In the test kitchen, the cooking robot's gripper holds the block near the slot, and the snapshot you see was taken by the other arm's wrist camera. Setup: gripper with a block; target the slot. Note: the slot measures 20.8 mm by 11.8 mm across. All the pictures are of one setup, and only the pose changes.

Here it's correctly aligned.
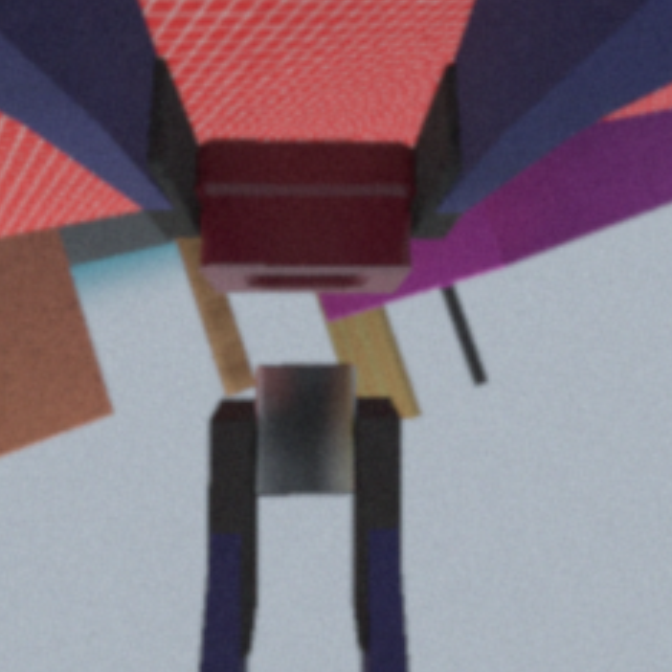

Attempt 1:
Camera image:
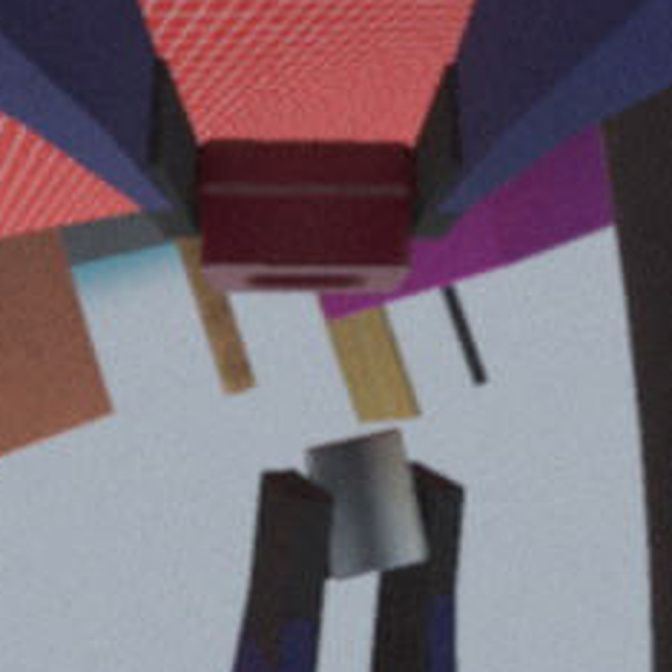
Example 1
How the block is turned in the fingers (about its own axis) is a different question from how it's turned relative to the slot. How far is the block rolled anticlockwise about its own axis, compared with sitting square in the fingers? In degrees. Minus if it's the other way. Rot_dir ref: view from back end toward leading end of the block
27.0
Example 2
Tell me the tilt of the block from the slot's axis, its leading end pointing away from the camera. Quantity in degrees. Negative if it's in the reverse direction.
-0.7
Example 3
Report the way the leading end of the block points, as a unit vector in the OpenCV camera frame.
[-0.21, -0.95, 0.23]
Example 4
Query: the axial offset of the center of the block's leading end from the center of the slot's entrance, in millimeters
30

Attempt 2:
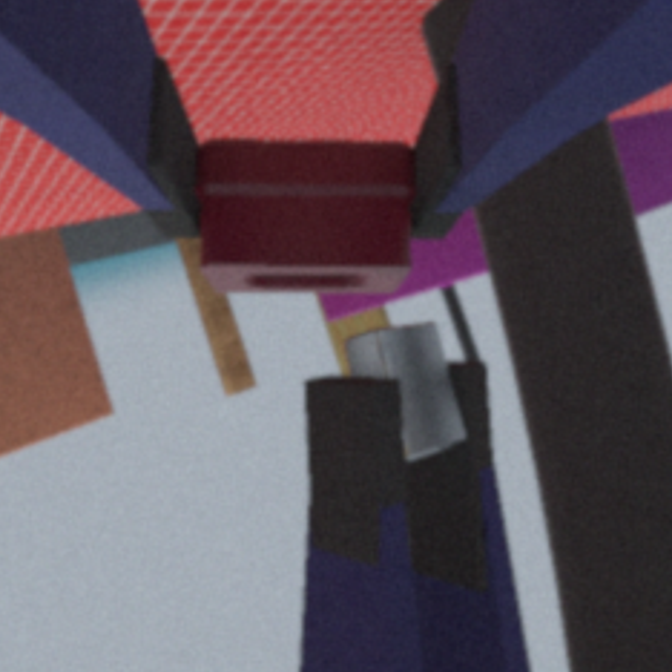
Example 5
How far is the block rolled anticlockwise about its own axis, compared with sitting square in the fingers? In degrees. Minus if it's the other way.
0.0
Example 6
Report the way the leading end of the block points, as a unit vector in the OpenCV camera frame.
[-0.22, -0.94, 0.24]
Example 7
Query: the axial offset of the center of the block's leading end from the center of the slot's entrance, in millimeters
10
